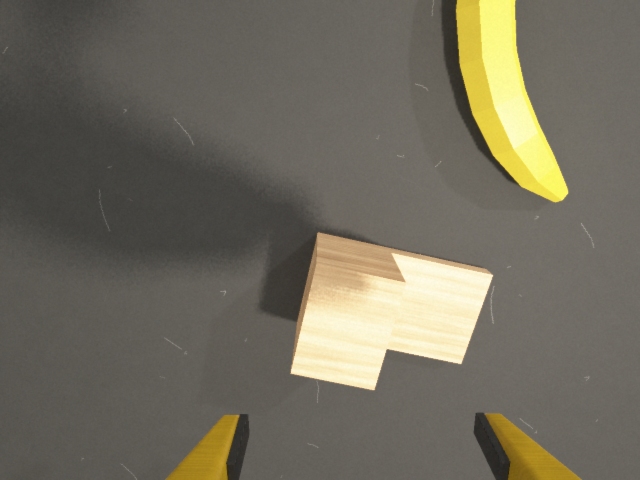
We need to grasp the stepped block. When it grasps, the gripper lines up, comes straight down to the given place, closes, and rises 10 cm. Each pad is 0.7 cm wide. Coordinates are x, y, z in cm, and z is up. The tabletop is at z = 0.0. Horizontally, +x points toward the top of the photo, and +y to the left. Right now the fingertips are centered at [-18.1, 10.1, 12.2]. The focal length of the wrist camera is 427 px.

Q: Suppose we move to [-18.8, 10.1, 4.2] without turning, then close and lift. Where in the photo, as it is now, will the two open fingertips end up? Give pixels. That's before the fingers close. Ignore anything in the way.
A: [277, 318] and [413, 317]

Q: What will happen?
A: It's held firmly, and lifts cleanly.

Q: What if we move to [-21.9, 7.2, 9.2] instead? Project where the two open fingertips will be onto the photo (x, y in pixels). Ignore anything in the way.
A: [343, 455] and [513, 455]
